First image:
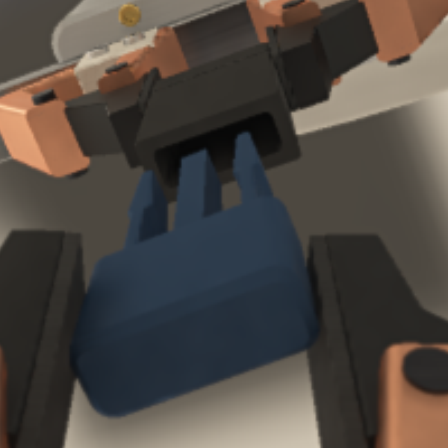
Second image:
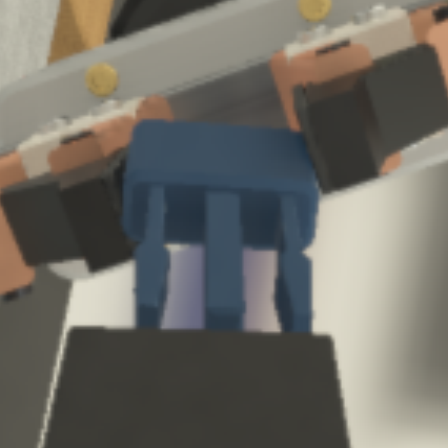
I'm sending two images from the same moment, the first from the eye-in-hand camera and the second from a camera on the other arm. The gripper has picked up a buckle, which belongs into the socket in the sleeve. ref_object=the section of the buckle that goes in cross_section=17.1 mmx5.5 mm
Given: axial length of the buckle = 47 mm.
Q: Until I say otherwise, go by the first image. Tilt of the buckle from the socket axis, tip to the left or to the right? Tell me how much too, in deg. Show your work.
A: Tip at [202, 171]
30 mm back along its center line: [197, 266]
If it were straight, that would be at [194, 266]
The difference has a component of 2.8 px to the right
At about 9.89 px/mm, that's 2.8 / 9.89 = 0.3 mm
Its rear end leans asin(0.3 / 30) = 1° that way, so its tip points to the left
So: left, 1°
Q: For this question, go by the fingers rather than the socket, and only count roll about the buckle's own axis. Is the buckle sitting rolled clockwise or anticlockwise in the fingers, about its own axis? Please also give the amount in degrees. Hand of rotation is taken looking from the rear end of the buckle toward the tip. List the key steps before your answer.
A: Across its tip, its midline runs from [149, 192] to [256, 150]
Square in the fingers, that would run from [144, 170] to [260, 172]
So it's rolled about 24° anticlockwise
So: anticlockwise, 24°
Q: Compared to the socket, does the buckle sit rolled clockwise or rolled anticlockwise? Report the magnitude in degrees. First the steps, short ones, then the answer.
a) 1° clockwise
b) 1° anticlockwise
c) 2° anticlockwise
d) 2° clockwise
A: Across its tip, its midline runs from [149, 192] to [256, 150]
Matched to the socket, that would run from [148, 190] to [256, 152]
So it's rolled about 2° anticlockwise
So: c
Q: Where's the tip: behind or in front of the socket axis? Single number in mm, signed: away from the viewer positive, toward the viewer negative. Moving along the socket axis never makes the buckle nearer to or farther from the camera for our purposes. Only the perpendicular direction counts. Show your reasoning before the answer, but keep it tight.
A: The first image: tip at [202, 171], socket at [218, 150]
The second image: tip at [224, 337], socket at [199, 383]
Let g be the gap along the axis, d the offset away from the first image's camera, and s the offset to the right in the first image
s ≈ -2.0 mm
In the first image it looks 2.8 mm out along the axis: 0.3 g + 0.95 d + 0.02 s = 2.8
In the second image it looks 4.1 mm out along the axis: 0.5 g - 0.79 d - 0.35 s = 4.1
Solving: g = 7.7 mm, d = 0.6 mm
So: 0.6
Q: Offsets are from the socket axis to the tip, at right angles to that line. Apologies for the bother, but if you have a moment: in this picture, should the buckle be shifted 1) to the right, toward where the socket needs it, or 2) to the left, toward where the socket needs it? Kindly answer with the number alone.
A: 1
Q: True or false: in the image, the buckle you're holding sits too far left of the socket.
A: True
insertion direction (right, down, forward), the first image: [0.00, -0.33, 0.94]
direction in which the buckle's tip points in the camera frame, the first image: [-0.01, -0.33, 0.94]
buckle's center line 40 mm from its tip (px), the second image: [219, 175]
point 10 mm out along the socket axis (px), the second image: [201, 327]
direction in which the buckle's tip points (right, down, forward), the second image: [0.04, 0.52, -0.85]
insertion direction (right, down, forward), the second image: [0.03, 0.52, -0.85]
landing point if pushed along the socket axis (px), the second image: [224, 380]
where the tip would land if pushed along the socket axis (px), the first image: [203, 153]
